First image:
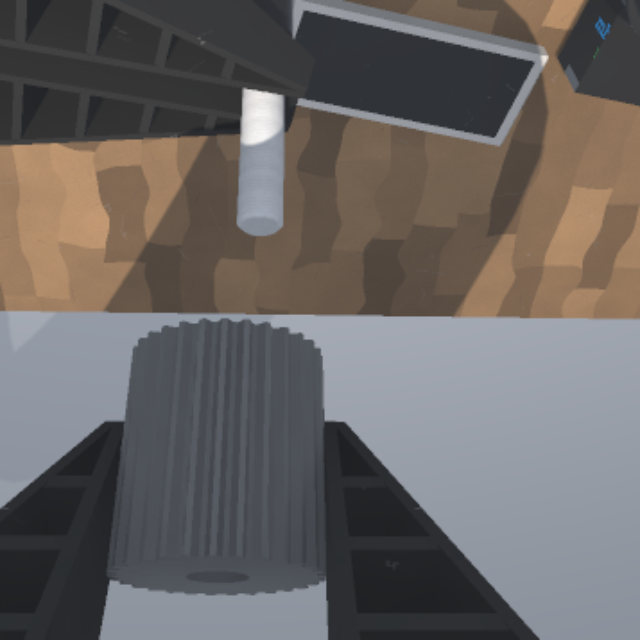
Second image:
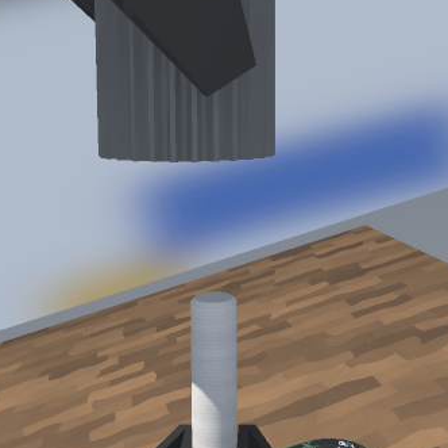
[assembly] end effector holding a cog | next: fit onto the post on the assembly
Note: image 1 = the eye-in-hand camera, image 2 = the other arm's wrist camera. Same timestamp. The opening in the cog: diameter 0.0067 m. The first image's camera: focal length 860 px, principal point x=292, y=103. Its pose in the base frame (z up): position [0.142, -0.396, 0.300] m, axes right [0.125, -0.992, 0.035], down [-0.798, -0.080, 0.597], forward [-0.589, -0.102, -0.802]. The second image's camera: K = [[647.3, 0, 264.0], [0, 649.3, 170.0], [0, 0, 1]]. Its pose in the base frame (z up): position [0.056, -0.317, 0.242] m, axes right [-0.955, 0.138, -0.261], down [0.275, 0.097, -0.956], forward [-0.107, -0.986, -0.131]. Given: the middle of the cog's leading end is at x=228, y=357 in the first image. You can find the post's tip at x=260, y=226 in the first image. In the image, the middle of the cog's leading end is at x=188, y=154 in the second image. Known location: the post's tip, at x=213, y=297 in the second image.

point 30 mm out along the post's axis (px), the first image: x=254, y=451
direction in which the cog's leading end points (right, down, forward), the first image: [0.00, -0.79, 0.62]
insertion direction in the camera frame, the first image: [0.00, -0.79, 0.62]
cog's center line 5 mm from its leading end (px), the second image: x=187, y=116
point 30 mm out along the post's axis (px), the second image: x=211, y=80
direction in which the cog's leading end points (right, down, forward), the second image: [0.00, 1.00, 0.10]
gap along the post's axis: 20.2 mm
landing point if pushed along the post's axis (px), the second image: x=189, y=306
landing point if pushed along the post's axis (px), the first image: x=234, y=212
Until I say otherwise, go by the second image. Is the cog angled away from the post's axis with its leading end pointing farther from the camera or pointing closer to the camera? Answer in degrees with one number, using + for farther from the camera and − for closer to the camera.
0
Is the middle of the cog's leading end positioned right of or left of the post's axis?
left
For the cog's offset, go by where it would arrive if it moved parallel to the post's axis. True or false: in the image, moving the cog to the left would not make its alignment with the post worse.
False
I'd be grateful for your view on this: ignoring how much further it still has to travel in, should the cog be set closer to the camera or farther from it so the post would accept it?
farther
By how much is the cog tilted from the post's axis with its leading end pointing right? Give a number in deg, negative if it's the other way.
0
